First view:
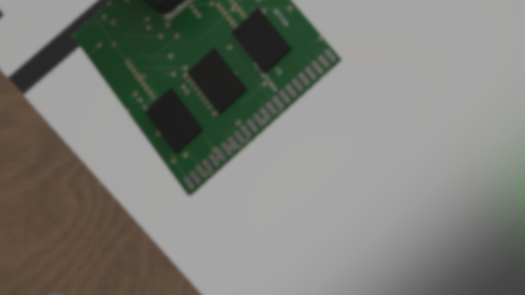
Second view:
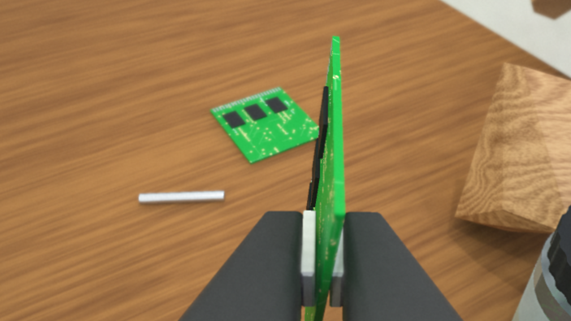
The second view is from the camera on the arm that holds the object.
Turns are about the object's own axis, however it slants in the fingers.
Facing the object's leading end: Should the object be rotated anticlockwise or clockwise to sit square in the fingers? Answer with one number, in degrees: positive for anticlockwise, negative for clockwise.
-7

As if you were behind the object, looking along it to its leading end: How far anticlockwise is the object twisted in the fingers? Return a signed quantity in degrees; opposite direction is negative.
-7

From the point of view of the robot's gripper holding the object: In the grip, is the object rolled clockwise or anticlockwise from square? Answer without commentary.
Clockwise
